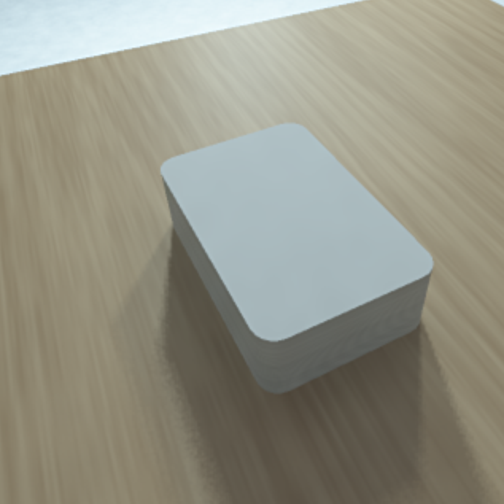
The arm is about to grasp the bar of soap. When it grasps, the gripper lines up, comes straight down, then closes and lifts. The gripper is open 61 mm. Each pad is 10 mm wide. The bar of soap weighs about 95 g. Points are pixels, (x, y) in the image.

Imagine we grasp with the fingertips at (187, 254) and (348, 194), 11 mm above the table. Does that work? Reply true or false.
true
